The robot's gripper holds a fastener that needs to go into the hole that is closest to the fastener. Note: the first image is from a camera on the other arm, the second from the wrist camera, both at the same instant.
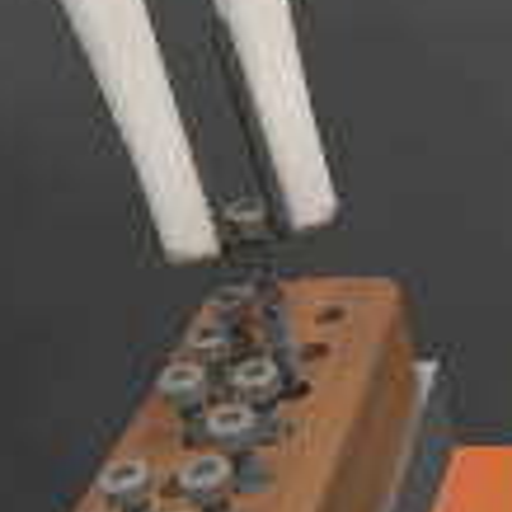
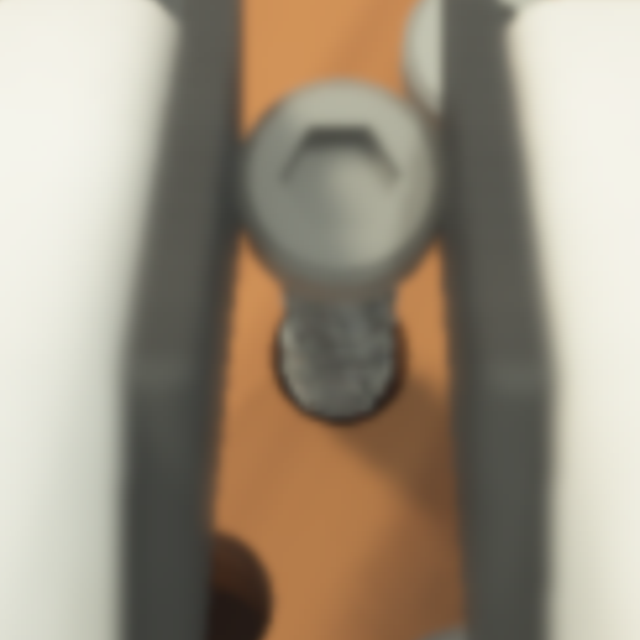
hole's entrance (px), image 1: [293, 391]
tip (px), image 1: [290, 381]
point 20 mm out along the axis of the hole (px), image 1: [259, 274]
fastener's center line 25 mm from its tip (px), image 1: [251, 231]
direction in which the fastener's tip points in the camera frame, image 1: [0.10, 0.85, 0.51]
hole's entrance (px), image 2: [340, 355]
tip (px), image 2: [338, 366]
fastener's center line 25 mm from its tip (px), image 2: [340, 205]
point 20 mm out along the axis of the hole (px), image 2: [356, 233]
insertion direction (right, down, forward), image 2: [-0.02, 0.43, 0.90]
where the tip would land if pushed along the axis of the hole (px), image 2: [337, 373]
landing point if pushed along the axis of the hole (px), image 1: [292, 389]

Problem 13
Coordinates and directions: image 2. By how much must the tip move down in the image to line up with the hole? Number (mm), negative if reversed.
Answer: -1

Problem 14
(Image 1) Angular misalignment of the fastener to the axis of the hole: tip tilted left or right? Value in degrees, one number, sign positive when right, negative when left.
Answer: -1

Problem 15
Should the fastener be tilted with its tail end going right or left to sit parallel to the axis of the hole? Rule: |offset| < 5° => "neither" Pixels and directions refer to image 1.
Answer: neither
